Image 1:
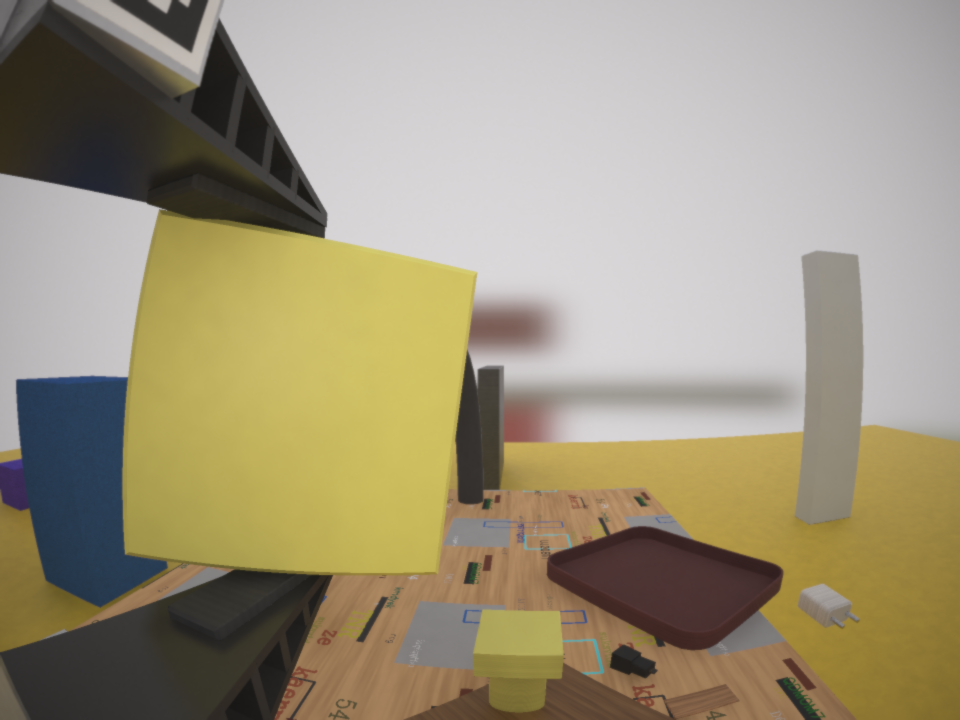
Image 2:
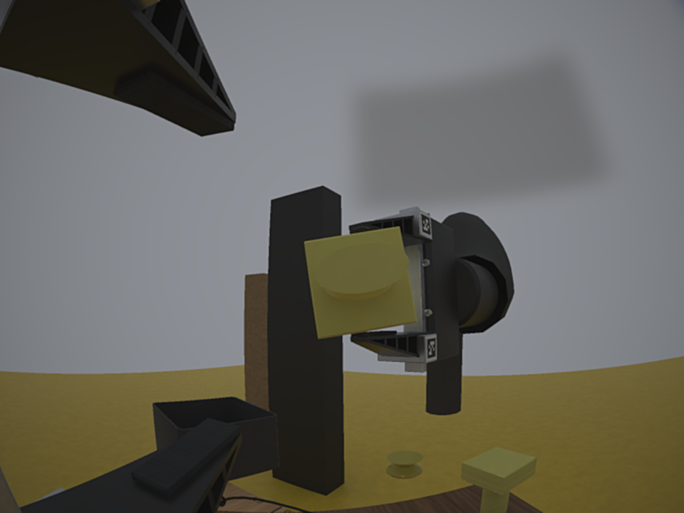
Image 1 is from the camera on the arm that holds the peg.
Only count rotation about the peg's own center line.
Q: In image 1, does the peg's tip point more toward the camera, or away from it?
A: Away
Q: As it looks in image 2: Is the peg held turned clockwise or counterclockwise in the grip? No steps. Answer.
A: Counterclockwise
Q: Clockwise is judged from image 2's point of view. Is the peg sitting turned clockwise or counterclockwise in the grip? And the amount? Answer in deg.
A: 8.4 degrees counterclockwise
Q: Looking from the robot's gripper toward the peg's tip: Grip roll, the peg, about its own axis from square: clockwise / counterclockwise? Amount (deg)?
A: 8.4 degrees clockwise
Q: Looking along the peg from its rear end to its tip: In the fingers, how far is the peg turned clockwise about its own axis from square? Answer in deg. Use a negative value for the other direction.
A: 8.4
